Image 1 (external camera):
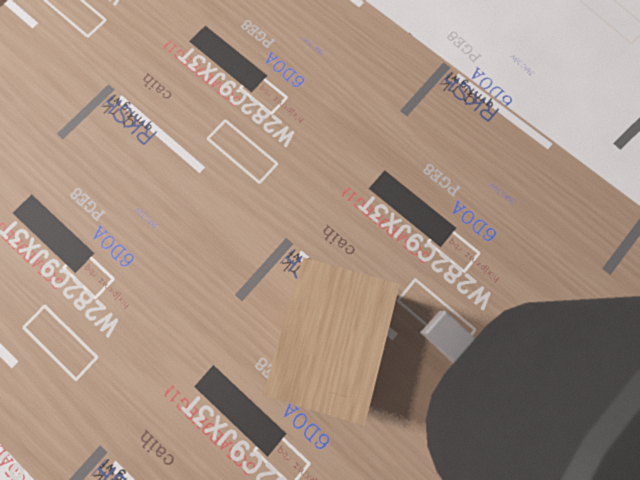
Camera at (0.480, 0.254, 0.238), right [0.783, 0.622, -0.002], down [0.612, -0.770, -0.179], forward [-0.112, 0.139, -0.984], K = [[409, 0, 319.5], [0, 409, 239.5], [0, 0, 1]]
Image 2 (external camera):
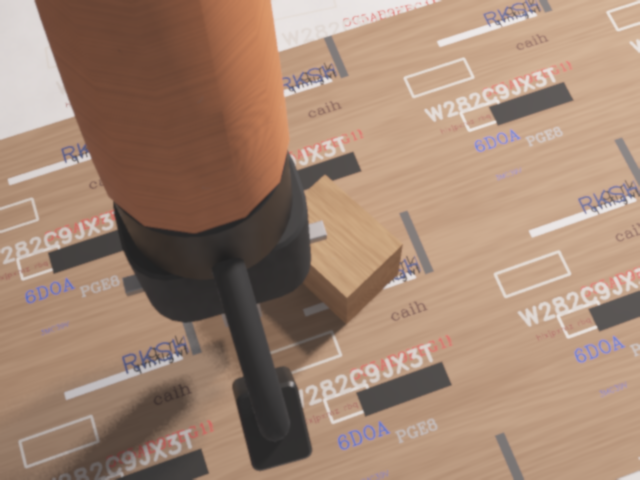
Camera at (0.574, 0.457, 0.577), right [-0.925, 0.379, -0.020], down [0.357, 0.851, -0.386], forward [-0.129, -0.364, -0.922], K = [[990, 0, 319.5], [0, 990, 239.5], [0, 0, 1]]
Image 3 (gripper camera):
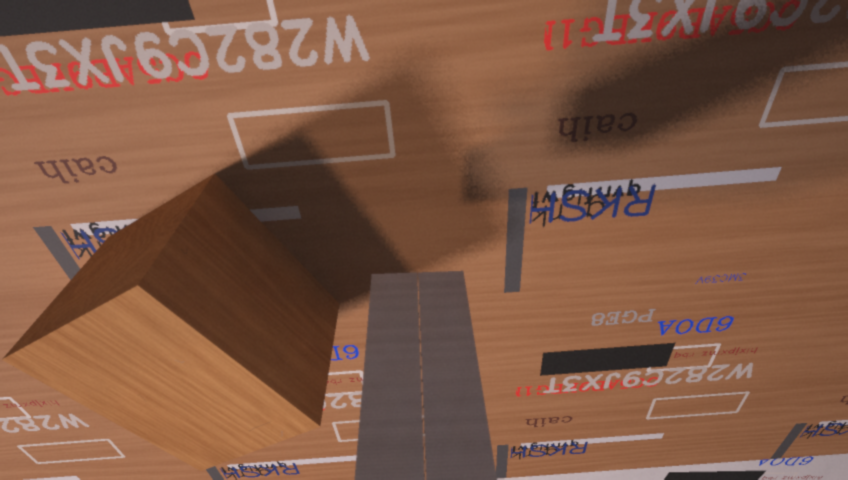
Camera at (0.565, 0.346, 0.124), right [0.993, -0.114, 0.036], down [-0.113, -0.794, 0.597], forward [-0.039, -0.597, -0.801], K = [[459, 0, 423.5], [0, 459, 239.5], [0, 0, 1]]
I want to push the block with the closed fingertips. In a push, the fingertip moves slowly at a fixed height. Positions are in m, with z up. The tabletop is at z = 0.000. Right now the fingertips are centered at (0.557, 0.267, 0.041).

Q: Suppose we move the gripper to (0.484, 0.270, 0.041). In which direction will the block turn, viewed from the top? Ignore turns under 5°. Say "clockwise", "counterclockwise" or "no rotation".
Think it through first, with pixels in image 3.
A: The push goes from (418, 295) to (127, 318).
In image 3, it goes mostly left.
The center of mass is at (207, 325). Projected to the push's height, it's at (187, 368).
The push's line passes above the center of mass.
Pushing left, above the center of mass, turns it counterclockwise.
Answer: counterclockwise

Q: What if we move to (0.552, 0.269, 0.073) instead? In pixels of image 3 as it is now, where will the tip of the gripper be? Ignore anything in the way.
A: (395, 407)

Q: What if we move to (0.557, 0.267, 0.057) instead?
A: (420, 348)

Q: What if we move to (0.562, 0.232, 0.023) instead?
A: (443, 334)

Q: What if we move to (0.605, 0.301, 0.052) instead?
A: (662, 174)

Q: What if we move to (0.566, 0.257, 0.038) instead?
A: (455, 311)
